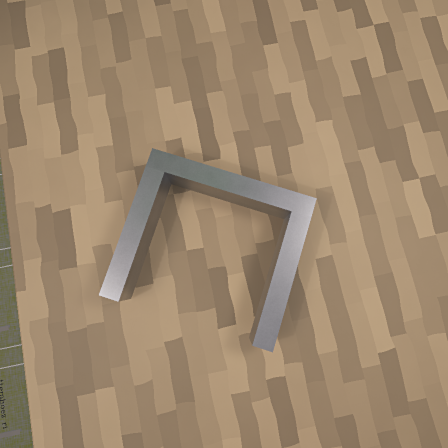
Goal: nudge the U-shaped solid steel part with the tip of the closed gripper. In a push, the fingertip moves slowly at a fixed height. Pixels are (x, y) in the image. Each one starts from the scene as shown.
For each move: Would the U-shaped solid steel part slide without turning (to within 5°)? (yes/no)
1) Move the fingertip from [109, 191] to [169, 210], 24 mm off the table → yes
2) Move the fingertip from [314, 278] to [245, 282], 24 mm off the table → no
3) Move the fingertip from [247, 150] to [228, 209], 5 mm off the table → yes
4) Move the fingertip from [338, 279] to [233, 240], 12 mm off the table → yes
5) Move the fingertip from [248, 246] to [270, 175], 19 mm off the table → no
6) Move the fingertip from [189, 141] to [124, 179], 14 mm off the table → no
